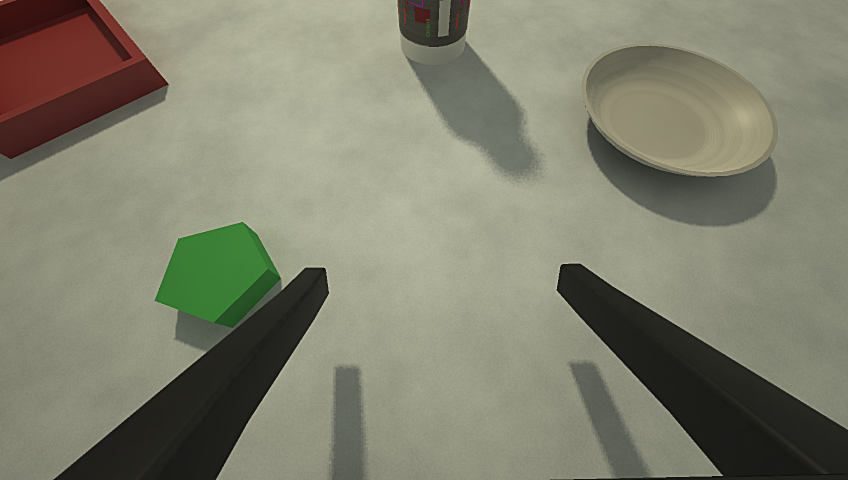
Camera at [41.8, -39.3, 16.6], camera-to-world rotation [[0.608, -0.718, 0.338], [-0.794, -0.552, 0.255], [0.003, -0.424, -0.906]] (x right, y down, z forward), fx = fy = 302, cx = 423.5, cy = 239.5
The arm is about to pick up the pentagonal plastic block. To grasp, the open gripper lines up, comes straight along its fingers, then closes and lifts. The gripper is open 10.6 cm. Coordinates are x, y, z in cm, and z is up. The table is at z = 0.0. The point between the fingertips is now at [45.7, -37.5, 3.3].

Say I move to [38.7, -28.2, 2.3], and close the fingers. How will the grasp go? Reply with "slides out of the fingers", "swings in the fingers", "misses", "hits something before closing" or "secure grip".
misses

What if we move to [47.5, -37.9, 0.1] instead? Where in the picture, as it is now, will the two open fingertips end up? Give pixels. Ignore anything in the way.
[371, 279] and [556, 277]

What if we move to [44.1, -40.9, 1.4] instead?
[366, 364] and [591, 360]
